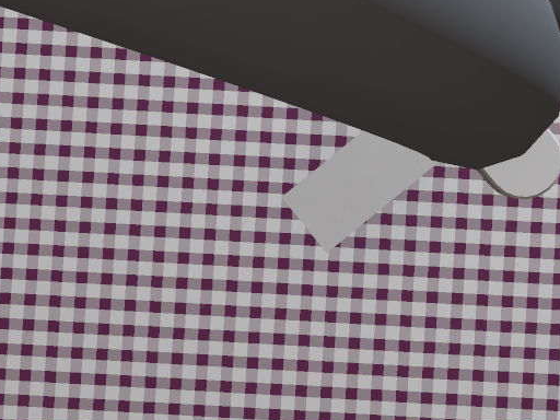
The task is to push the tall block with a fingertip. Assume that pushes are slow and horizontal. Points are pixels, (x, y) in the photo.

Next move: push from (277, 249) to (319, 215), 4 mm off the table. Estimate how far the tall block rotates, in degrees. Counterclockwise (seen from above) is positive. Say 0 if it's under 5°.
0
